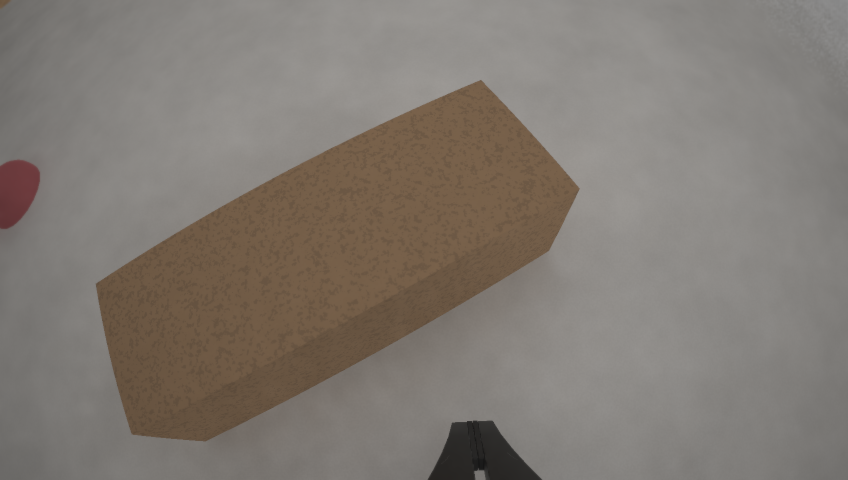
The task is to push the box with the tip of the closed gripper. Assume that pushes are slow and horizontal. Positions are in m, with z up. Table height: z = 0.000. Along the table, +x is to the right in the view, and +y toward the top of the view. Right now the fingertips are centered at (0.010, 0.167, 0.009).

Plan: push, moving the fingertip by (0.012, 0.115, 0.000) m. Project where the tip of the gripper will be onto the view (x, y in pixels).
(488, 147)

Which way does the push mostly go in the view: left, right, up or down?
up

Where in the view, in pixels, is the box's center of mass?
(330, 268)

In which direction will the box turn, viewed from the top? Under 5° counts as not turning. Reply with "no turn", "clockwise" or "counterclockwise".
counterclockwise
